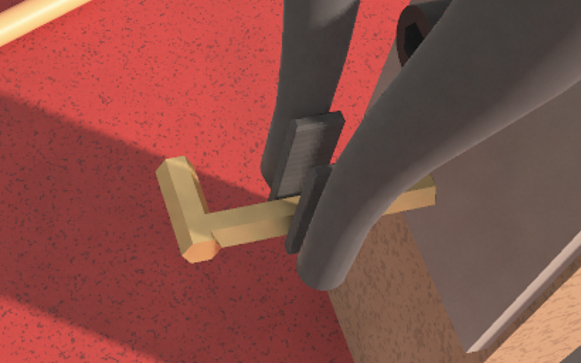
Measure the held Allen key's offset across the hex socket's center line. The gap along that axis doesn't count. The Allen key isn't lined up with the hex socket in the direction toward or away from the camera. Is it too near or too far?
Too far
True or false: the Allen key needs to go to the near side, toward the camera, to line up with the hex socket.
True
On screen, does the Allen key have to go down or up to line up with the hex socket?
Up
